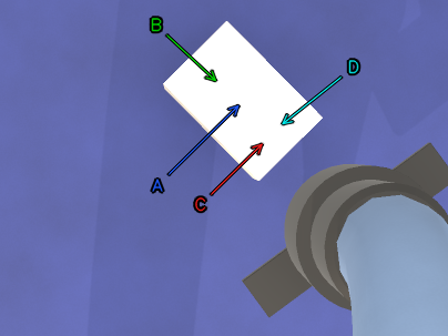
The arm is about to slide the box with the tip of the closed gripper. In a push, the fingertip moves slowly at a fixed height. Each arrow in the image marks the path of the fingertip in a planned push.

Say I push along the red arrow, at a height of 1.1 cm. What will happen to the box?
It slides, and turns counterclockwise by about 35° (seen from above).
